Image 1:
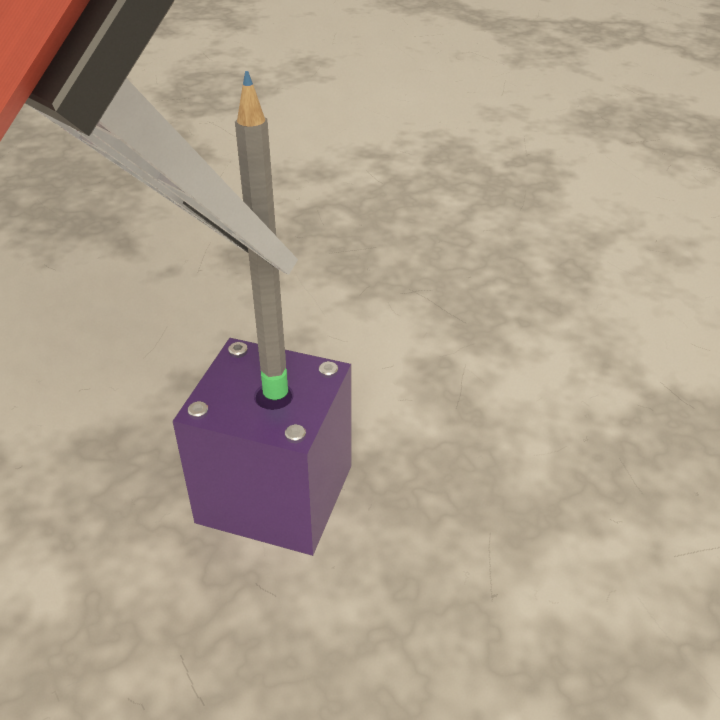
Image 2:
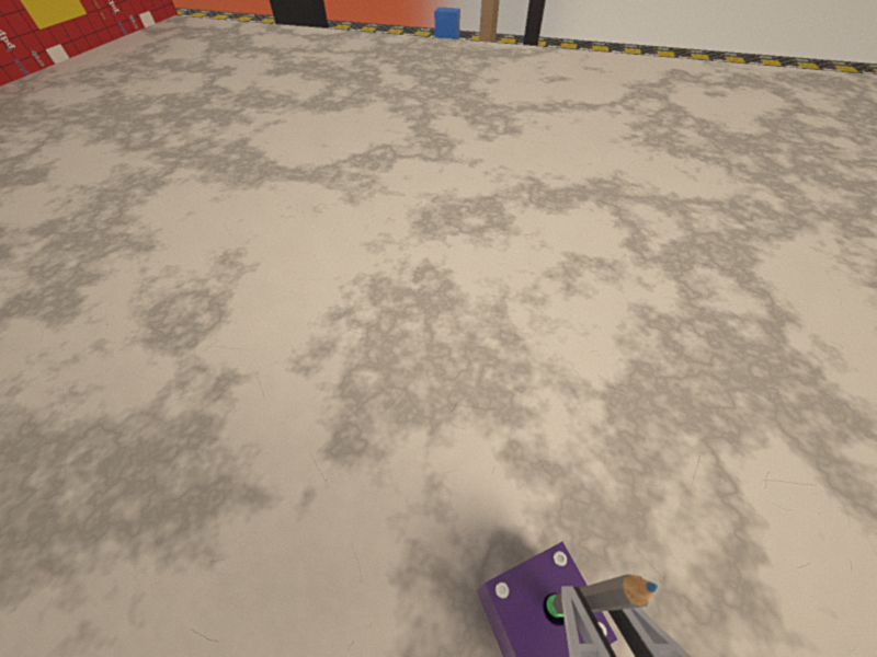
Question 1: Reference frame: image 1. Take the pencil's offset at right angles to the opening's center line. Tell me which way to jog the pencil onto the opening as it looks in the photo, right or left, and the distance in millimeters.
Left, 0.6 millimeters
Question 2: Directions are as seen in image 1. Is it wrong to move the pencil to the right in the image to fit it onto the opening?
Yes
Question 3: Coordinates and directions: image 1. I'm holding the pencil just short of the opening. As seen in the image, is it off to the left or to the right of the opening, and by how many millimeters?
To the right, 0.6 mm
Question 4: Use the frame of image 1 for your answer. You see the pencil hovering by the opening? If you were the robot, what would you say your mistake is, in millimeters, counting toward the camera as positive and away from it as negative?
-0.9 mm
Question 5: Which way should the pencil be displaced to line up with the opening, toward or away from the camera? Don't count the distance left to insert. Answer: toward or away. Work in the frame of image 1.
toward
